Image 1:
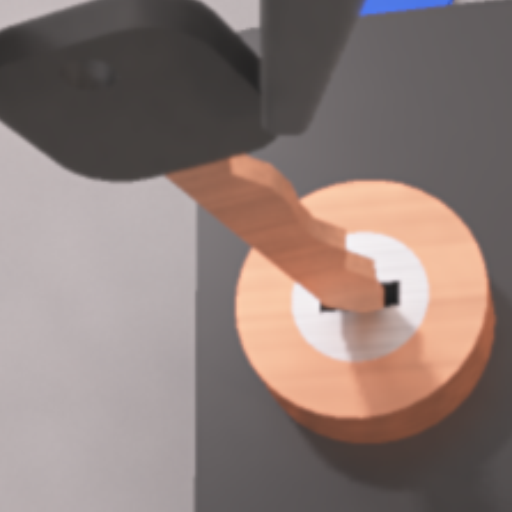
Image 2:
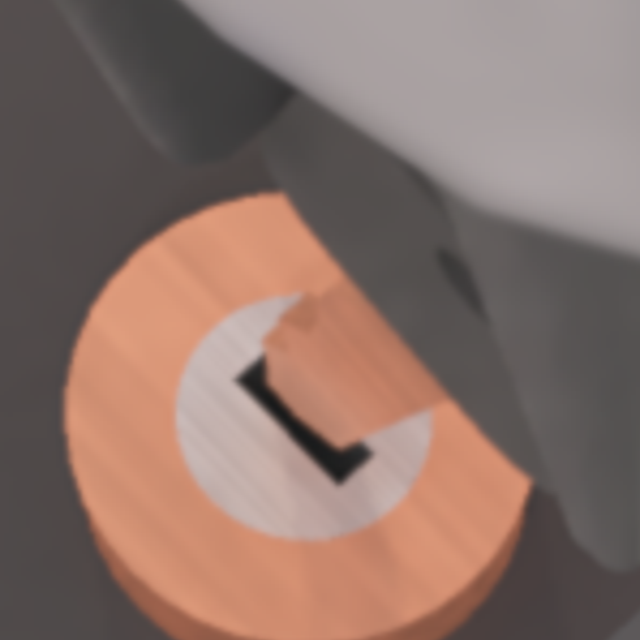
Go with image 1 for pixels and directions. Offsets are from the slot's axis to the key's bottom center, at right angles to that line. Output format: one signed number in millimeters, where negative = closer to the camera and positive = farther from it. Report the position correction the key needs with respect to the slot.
1

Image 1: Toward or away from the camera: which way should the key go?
Away from the camera

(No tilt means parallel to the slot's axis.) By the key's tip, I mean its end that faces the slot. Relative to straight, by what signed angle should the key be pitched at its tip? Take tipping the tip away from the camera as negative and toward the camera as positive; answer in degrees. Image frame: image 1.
-6°

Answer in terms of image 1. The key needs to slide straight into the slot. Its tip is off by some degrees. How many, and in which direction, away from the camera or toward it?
6 degrees, toward the camera.

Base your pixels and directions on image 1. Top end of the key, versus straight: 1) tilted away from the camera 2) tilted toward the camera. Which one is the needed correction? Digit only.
2

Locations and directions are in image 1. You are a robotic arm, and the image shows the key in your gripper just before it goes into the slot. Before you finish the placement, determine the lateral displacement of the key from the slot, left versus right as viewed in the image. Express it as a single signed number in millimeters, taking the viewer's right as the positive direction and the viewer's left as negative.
+1 mm

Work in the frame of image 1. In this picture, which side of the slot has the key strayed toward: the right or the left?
It has strayed toward the right.

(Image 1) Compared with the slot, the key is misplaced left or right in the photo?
Right

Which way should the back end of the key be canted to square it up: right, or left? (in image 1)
It should be canted right.

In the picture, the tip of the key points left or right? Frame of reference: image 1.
right
